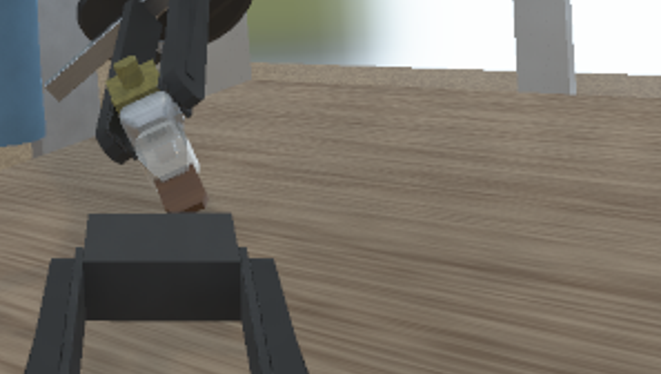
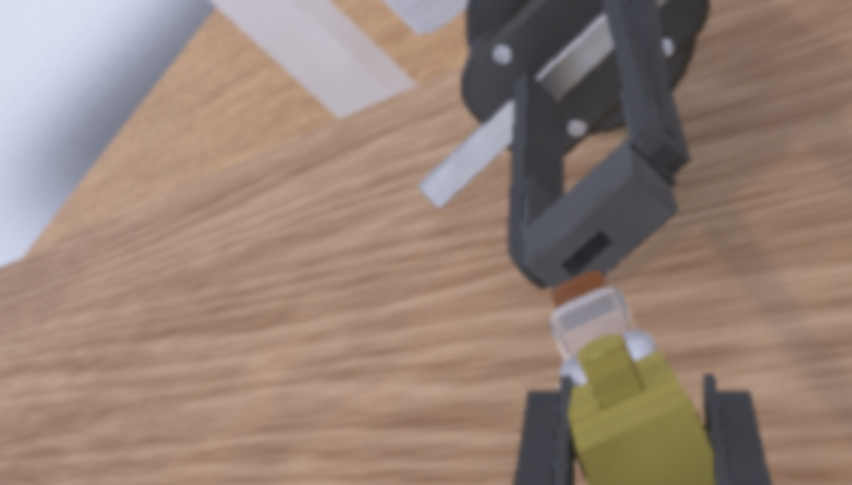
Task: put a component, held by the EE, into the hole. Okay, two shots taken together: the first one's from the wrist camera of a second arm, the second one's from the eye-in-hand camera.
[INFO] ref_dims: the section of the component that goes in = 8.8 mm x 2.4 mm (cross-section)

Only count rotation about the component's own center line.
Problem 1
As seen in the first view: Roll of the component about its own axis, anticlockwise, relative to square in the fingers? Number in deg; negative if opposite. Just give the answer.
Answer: -20.6

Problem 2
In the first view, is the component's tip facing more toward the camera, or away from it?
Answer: Toward

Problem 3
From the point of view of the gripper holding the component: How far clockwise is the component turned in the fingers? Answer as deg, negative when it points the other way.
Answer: -20.6

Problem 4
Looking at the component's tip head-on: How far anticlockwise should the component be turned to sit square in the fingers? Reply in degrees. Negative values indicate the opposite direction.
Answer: 20.6
